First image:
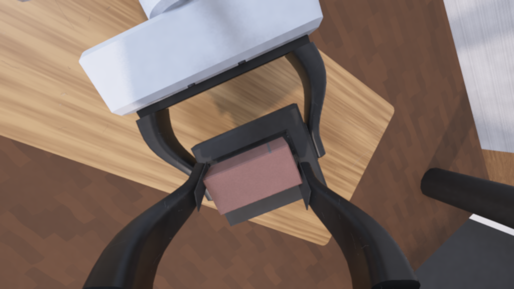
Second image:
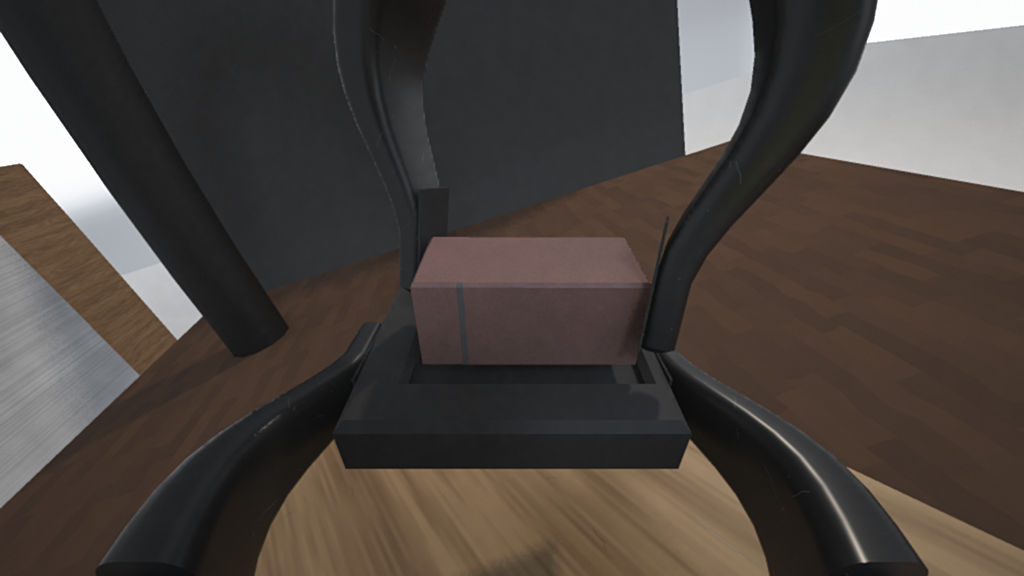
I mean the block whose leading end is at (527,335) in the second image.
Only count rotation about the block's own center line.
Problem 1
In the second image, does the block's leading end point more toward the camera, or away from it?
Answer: Away

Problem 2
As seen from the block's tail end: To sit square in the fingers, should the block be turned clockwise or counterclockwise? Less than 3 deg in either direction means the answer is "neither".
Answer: Clockwise
